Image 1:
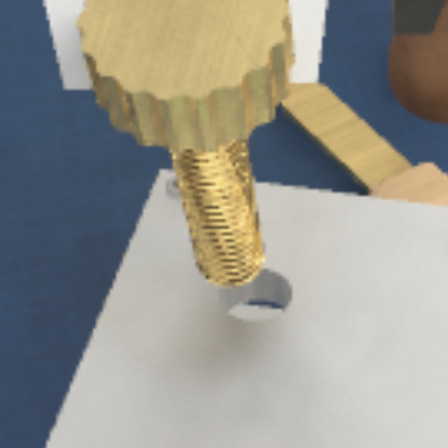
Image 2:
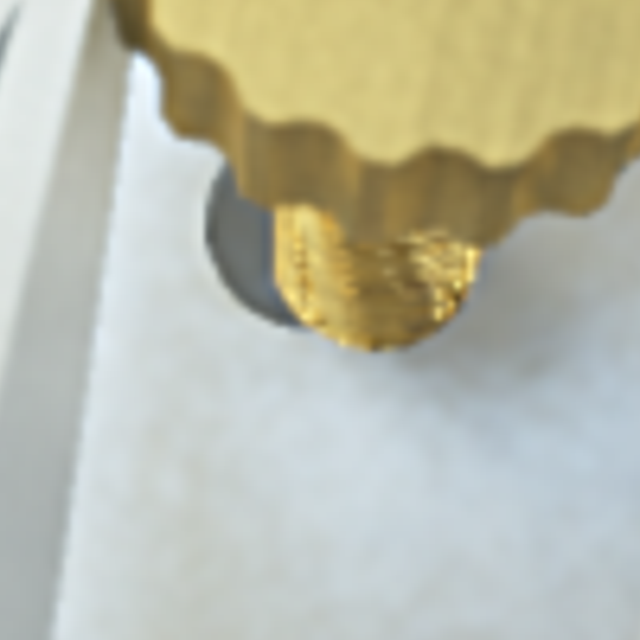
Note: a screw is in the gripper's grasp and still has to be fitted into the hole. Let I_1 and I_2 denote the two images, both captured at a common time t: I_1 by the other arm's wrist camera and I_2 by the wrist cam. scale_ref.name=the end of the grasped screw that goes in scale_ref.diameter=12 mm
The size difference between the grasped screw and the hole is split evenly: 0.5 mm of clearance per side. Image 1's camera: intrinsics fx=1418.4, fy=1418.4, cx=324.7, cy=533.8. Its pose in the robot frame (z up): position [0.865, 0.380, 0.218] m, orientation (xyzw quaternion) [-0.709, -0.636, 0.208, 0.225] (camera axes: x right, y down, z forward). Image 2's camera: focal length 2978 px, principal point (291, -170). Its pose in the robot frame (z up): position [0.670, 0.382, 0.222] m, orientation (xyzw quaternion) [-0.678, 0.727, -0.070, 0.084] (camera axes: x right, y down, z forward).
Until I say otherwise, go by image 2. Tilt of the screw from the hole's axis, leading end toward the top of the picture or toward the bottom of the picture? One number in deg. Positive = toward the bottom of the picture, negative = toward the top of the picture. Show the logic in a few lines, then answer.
Leading end at (375, 257)
30 mm back along its center line: (403, 76)
If it were straight, that would be at (376, 210)
The difference has a component of 135.6 px toward the top of the picture
At about 20.4 px/mm, that's 135.6 / 20.4 = 6.6 mm
Its back end leans asin(6.6 / 30) = 13° that way, so its leading end points toward the bottom of the picture
Final answer: 13

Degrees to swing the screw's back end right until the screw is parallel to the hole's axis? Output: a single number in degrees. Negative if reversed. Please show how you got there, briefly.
Leading end at (375, 257)
30 mm back along its center line: (403, 76)
If it were straight, that would be at (376, 210)
The difference has a component of 28.6 px right
At about 20.43 px/mm, that's 28.6 / 20.43 = 1.4 mm
Its back end leans asin(1.4 / 30) = 3° that way, so its leading end points left
Final answer: -3

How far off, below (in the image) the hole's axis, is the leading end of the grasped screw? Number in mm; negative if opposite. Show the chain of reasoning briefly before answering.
Leading end at (375, 257), hole at (310, 222)
Gap along the axis ≈ 5.9 mm
Pushed straight in, it lands at (375, 264)
Its miss has a component of 41.8 px toward the bottom of the picture
Scale that way ≈ 16.64 px/mm
Offset = 41.8 / 16.64 = 2.5 mm
Final answer: 2.5

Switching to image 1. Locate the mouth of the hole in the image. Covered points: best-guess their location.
(255, 294)

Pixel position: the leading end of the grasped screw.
(230, 259)

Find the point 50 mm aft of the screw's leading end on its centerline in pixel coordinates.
(191, 58)

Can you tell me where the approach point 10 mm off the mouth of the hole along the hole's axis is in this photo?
(252, 251)

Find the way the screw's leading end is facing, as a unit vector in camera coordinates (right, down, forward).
[0.05, 0.39, 0.92]

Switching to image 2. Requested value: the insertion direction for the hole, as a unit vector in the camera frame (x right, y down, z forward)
[0.03, 0.22, 0.98]

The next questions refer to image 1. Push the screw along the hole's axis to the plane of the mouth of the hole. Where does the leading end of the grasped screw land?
(232, 284)
